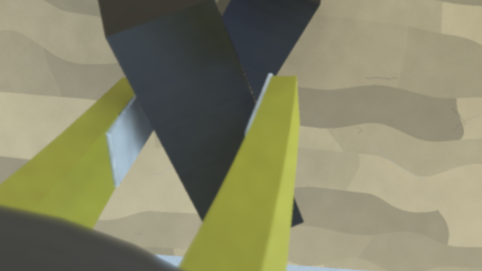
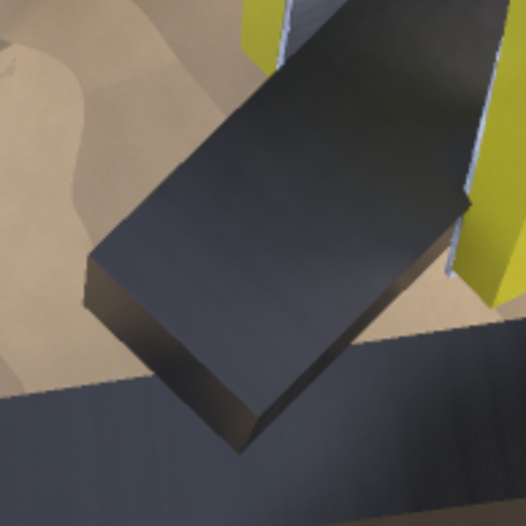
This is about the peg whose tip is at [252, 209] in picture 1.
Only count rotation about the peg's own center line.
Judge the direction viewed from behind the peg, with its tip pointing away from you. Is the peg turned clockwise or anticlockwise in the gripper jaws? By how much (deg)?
20.7 degrees anticlockwise
